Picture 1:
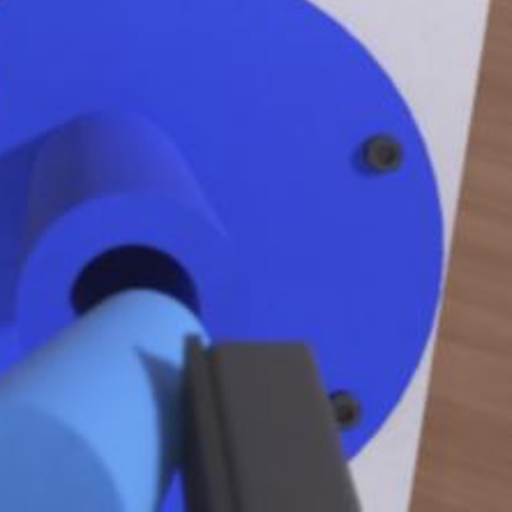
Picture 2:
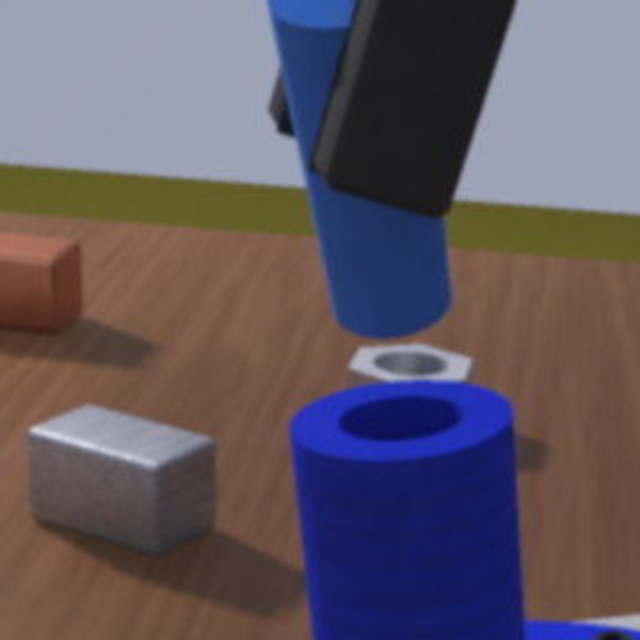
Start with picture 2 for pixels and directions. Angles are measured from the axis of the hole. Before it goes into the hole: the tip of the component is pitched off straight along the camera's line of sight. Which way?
Away from the lens

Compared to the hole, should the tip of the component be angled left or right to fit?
Left.

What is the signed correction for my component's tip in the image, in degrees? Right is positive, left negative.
-3.2°
